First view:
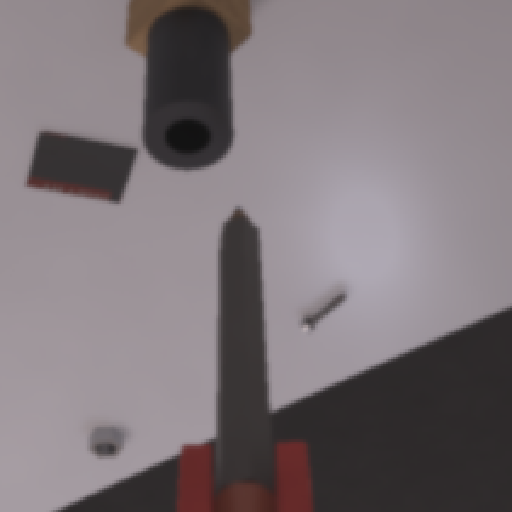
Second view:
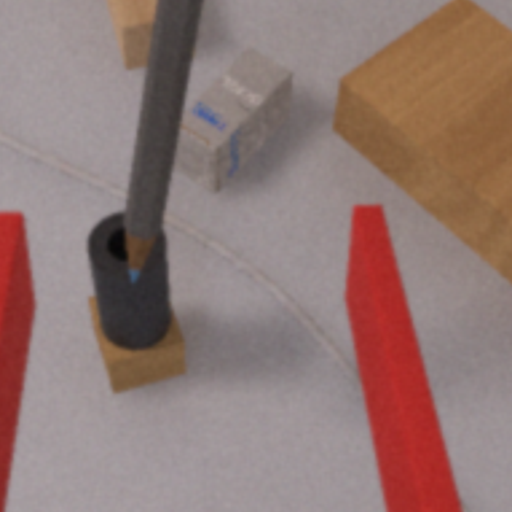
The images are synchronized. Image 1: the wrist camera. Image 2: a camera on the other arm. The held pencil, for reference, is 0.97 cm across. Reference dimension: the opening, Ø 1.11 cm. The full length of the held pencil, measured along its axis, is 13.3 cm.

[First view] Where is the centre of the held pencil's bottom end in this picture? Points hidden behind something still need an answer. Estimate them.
[238, 207]

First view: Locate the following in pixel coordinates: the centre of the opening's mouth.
[187, 136]

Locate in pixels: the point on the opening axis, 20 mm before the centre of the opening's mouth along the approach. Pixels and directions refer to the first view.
[187, 192]

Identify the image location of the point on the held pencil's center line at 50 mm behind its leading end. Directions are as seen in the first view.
[240, 298]

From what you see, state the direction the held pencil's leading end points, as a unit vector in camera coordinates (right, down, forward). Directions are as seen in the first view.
[-0.02, -0.63, 0.78]

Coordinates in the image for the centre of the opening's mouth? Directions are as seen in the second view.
[127, 244]

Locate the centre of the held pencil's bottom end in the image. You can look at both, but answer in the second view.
[133, 280]

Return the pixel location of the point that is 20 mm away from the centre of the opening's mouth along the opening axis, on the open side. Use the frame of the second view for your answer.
[122, 201]

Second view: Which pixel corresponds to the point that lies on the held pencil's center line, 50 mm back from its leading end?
[161, 111]

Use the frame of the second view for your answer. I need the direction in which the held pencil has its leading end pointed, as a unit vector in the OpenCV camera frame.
[-0.16, 0.74, 0.66]

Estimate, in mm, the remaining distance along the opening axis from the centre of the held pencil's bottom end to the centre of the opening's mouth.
10.7 mm

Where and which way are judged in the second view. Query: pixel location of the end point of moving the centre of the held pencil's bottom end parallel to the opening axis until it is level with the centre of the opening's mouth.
[135, 301]

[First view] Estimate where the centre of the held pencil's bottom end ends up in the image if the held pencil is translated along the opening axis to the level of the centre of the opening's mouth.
[237, 178]

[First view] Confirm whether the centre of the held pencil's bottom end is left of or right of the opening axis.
Right

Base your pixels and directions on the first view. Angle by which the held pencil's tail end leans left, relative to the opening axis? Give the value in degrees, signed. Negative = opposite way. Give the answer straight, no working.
1

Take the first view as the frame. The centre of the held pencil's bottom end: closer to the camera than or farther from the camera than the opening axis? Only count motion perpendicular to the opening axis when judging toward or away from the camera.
Farther

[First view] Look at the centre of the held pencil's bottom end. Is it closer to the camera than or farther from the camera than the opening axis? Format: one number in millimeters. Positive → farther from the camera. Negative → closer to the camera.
13.9

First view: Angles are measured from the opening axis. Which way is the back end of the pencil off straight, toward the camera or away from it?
Toward the camera, by 21°.

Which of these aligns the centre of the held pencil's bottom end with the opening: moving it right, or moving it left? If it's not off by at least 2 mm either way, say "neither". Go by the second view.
neither

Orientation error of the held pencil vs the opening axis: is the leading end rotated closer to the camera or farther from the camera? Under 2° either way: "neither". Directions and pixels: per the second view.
Closer

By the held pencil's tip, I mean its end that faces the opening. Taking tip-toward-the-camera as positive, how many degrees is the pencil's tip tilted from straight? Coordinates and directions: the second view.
18 degrees
